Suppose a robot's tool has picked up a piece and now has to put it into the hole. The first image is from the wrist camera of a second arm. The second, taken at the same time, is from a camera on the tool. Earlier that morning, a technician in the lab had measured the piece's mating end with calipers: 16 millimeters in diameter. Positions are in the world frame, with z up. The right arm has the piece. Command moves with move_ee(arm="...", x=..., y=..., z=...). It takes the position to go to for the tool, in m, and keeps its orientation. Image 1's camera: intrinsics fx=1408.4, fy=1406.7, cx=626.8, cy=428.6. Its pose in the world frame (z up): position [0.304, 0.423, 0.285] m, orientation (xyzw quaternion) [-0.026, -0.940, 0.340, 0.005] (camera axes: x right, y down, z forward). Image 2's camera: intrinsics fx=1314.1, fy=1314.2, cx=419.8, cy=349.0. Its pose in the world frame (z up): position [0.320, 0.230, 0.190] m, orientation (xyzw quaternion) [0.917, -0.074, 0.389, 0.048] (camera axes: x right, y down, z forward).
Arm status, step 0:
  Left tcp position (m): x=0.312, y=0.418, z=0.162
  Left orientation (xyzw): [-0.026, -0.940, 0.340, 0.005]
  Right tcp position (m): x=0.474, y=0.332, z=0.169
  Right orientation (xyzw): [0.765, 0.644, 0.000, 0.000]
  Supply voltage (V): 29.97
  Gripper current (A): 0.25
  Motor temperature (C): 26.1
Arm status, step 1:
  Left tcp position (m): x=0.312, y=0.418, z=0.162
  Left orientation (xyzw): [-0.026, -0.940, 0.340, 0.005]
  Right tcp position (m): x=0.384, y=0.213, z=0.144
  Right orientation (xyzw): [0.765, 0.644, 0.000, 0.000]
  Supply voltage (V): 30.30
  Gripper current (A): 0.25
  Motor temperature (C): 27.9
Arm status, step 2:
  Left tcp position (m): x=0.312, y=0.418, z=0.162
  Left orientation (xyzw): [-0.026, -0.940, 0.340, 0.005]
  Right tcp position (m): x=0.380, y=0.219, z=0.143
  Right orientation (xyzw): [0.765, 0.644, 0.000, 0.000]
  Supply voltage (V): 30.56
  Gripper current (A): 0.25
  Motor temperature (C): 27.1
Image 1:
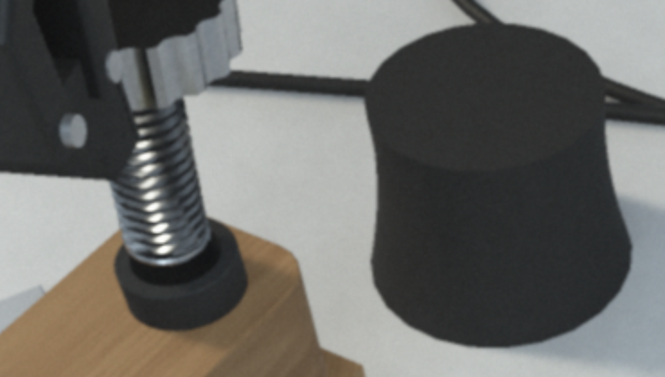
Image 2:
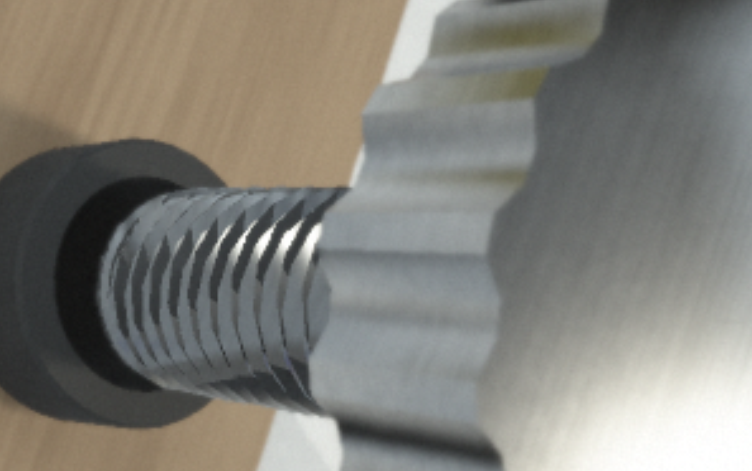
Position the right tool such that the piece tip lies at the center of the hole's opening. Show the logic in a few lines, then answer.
Now at x=0.380, y=0.219, z=0.143
Move by x=-0.001, y=0.001, z=-0.003
x: 0.380 - 0.001 = 0.379
y: 0.219 + 0.001 = 0.220
z: 0.143 - 0.003 = 0.140
Final answer: move_ee(arm="right", x=0.379, y=0.220, z=0.140)
